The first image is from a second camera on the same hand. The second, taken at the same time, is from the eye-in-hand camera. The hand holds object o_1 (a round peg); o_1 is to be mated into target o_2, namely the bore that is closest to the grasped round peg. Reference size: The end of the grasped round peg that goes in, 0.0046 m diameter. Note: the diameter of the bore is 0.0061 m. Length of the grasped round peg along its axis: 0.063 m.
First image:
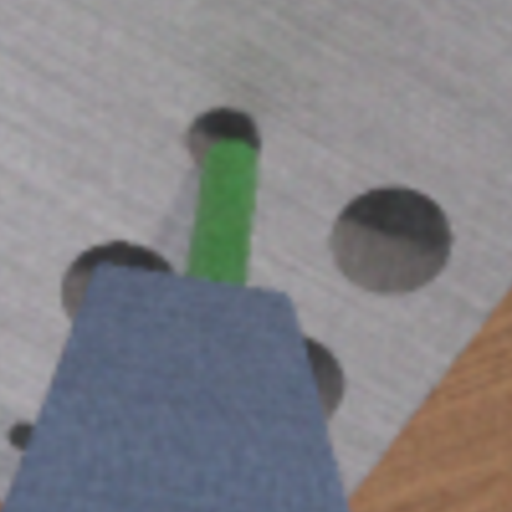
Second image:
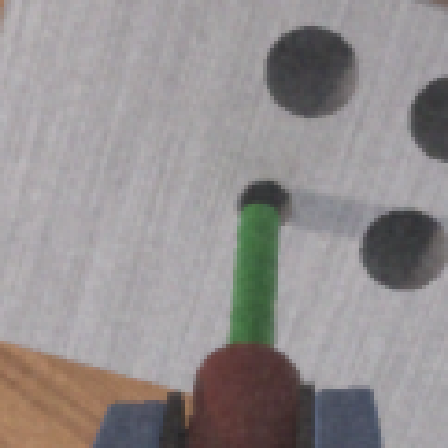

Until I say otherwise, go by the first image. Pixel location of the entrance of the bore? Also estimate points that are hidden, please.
(223, 144)
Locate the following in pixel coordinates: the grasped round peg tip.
(231, 165)
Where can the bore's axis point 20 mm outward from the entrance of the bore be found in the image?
(220, 255)
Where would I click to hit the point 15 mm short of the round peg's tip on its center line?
(220, 248)
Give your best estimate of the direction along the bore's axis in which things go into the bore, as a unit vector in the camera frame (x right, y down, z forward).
[-0.04, -0.51, 0.86]
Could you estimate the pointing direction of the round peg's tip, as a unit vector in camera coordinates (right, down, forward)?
[0.00, -0.50, 0.87]
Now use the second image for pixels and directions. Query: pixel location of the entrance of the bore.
(265, 207)
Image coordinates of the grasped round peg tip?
(259, 221)
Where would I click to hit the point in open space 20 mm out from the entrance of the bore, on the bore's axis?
(261, 285)
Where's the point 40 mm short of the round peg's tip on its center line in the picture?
(246, 419)
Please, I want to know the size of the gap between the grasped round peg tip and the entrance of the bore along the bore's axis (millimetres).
5.1 mm
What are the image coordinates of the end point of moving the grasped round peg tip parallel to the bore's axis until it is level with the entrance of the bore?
(260, 203)
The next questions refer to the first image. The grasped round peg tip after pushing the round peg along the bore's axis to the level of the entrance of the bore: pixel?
(231, 139)
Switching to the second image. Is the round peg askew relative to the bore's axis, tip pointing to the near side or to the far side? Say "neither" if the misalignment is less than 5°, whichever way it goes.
neither
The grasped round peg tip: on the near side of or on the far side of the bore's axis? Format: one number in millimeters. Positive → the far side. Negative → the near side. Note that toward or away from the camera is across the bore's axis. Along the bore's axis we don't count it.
-0.5
